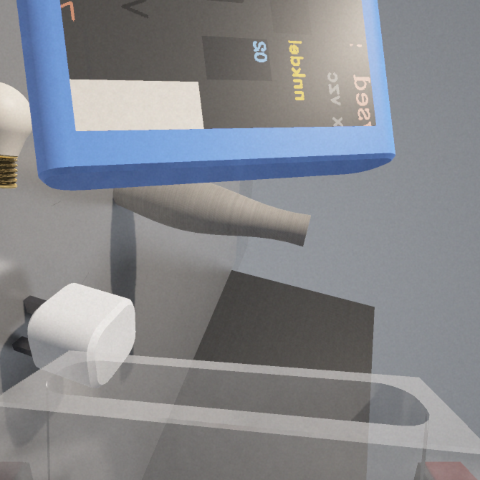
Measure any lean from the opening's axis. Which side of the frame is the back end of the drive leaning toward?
Left
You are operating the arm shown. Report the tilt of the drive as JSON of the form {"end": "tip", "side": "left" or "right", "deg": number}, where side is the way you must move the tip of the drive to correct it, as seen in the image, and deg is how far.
{"end": "tip", "side": "left", "deg": 9}
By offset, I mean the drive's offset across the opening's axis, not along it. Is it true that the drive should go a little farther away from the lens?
No
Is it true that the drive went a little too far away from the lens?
Yes
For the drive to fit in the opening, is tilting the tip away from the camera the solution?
Yes
